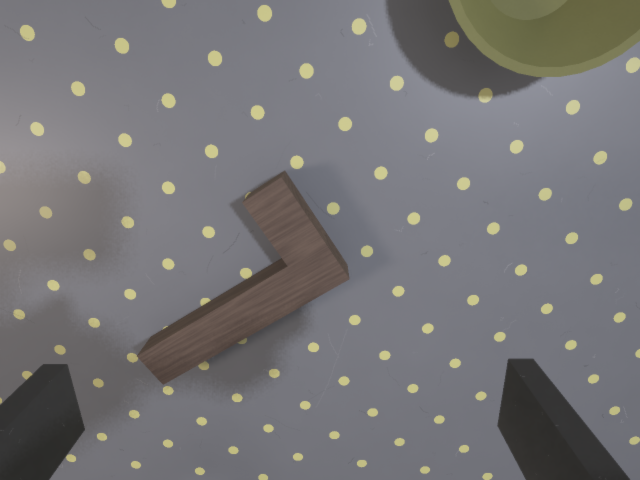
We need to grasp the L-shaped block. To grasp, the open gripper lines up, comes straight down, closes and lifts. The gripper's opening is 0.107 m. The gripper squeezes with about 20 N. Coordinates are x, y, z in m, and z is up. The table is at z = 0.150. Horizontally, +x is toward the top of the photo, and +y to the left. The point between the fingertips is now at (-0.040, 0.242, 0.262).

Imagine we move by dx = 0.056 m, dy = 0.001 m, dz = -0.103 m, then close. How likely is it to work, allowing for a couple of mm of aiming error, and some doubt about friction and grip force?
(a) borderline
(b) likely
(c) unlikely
c
